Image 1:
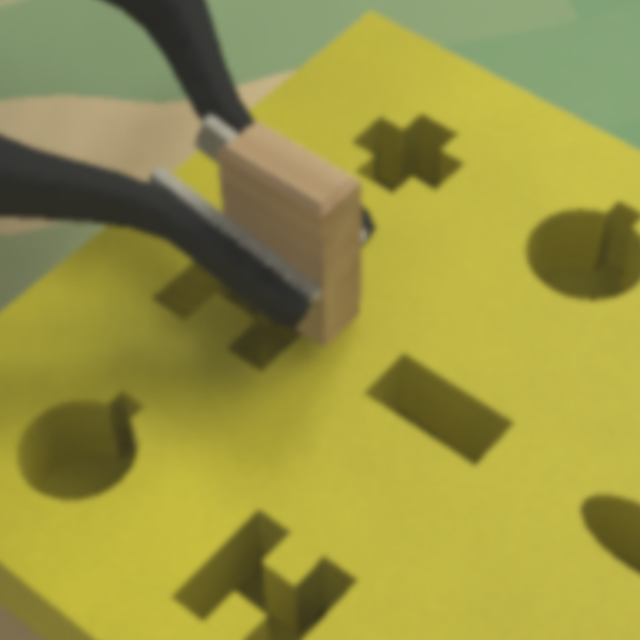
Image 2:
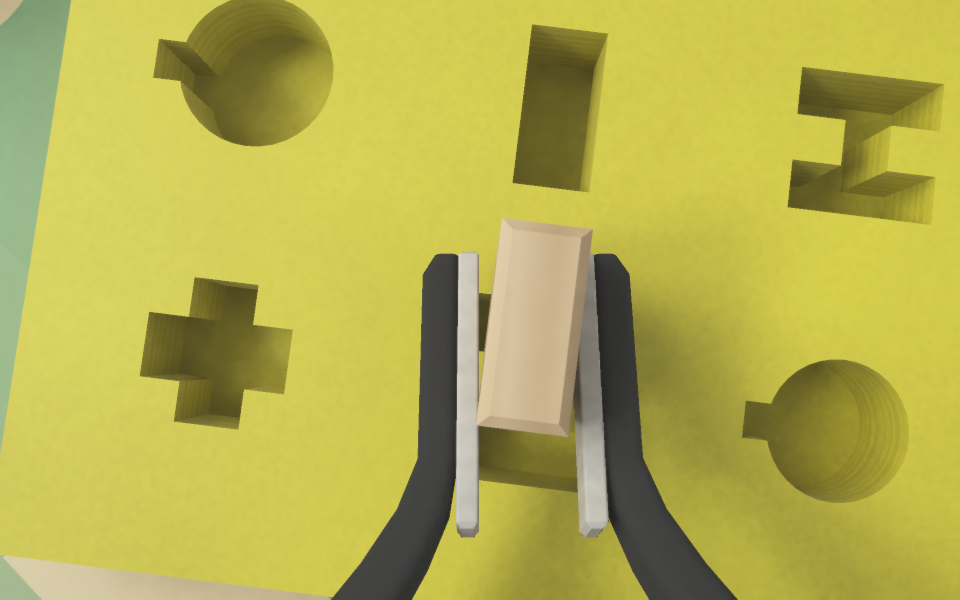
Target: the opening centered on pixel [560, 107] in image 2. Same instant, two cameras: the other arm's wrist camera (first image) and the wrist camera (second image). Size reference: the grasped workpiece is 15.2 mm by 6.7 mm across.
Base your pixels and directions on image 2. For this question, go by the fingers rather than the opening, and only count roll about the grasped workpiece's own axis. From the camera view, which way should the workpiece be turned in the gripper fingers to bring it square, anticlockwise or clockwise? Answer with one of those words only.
anticlockwise
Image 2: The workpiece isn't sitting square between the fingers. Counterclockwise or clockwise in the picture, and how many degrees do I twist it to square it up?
Counterclockwise, 7°
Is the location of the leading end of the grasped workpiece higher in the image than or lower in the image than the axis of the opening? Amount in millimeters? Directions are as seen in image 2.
lower, 22.5 mm
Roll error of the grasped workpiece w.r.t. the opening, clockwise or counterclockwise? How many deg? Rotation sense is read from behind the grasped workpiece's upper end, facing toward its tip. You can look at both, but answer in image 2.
0 degrees
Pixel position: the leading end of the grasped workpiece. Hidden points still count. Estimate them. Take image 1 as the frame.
[295, 304]
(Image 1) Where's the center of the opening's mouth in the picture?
[438, 407]
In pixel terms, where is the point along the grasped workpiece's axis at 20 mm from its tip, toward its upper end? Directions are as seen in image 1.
[289, 187]
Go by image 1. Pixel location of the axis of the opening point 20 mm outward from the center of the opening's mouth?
[447, 294]
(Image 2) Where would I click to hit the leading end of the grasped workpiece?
[520, 334]
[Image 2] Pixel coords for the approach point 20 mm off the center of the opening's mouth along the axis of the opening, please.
[583, 37]
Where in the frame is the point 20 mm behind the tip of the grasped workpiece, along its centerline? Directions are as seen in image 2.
[532, 327]
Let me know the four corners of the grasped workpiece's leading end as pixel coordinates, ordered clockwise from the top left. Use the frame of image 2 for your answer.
[504, 263], [553, 269], [537, 405], [487, 399]
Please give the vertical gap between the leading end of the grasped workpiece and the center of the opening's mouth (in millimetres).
0.1 mm
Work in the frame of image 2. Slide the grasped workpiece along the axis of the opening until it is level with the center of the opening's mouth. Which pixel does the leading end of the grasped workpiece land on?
[520, 334]
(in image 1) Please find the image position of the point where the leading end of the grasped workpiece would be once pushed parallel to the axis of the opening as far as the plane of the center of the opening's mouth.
[295, 305]
